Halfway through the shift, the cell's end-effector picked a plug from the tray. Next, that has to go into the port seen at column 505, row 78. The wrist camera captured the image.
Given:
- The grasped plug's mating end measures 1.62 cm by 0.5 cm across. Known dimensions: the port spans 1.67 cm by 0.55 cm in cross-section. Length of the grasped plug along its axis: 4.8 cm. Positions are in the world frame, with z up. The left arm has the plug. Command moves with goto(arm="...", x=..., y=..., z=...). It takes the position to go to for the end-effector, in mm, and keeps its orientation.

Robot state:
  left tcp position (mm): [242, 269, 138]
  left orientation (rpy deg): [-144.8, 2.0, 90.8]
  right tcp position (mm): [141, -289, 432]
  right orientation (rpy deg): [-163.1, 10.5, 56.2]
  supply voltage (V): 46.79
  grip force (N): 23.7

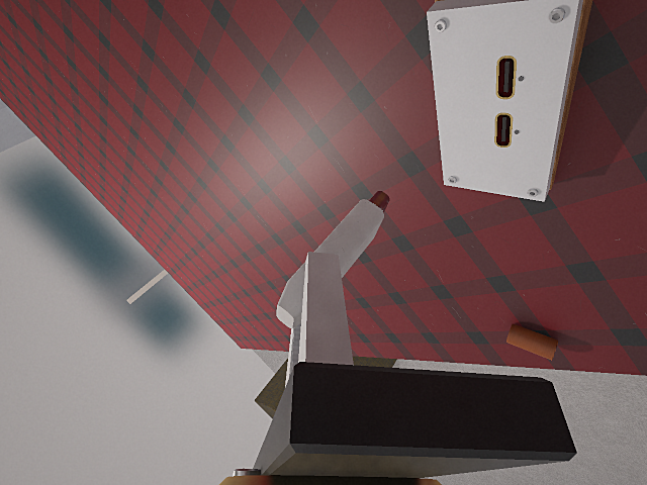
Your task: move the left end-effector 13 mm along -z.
goto(arm="left", x=242, y=269, z=125)
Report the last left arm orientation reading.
[-144.8, 2.0, 90.8]
